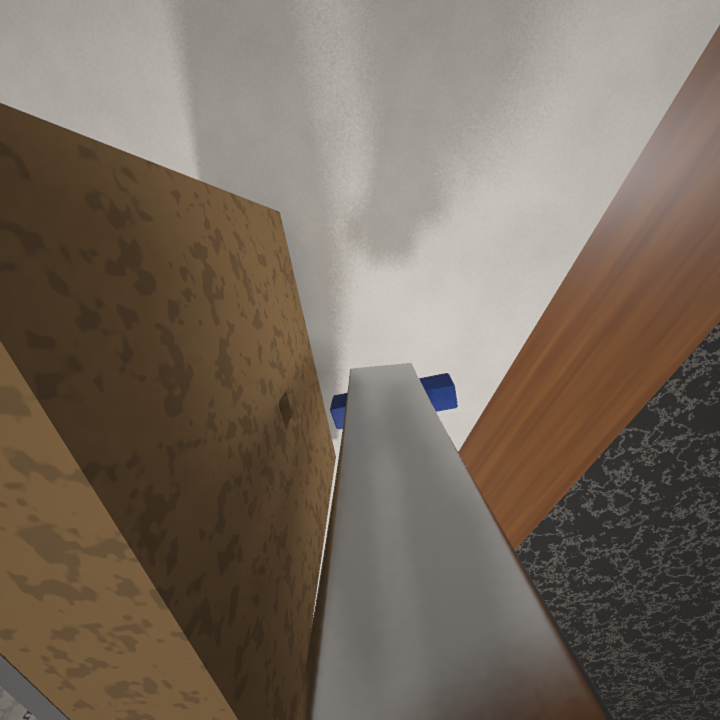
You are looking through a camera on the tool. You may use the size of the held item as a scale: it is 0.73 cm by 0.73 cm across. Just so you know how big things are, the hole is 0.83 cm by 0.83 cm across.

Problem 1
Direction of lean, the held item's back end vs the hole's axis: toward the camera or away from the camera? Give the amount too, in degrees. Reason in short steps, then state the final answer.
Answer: If it were straight, the held item would be seen about 79° from end-on
It's seen about 75° from end-on
Its back end leans 79 - 75 = 4° toward the camera, so its tip points away from the camera
Answer: Toward, 4 degrees
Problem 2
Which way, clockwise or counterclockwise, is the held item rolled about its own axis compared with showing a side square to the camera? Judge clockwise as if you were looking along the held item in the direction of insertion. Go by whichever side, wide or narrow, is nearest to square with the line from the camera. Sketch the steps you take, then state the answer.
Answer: Across its tip, its midline runs from (331, 403) to (337, 421)
Square to the camera, that would run from (332, 401) to (336, 423)
So it's rolled about 33° counterclockwise
Answer: Counterclockwise
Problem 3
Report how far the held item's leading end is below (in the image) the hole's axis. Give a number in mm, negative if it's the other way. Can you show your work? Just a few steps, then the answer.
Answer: Tip at (334, 412), hole at (286, 409)
Gap along the axis ≈ 13.0 mm
Pushed straight in, it lands at (290, 418)
Its miss has a component of 9.1 px down in the image
Scale that way ≈ 3.53 px/mm
Offset = 9.1 / 3.53 = 2.6 mm
Answer: +2.6
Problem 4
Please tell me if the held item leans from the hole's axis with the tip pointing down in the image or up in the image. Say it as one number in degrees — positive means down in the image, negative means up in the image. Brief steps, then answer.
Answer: Tip at (334, 412)
30 mm back along its center line: (439, 392)
If it were straight, that would be at (439, 399)
The difference has a component of 6.8 px up in the image
At about 3.67 px/mm, that's 6.8 / 3.67 = 1.9 mm
Its back end leans asin(1.9 / 30) = 4° that way, so its tip points down in the image
Answer: +4
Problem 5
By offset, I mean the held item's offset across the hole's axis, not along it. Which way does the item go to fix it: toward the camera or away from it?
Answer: Toward the camera, 2.4 mm.
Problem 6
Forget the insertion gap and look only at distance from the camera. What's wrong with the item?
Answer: Too far from the camera.
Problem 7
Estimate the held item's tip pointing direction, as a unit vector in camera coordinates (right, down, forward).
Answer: [-0.97, 0.21, 0.14]
